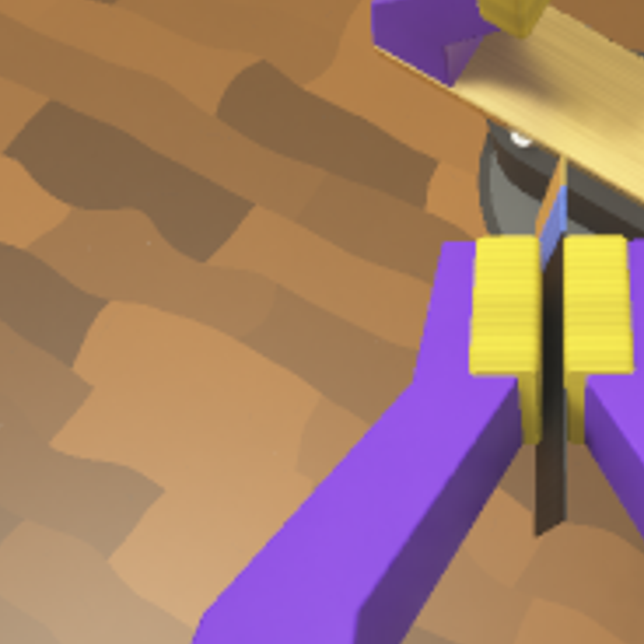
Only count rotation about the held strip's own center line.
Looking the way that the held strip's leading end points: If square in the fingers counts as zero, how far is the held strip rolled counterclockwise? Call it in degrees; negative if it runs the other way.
-11
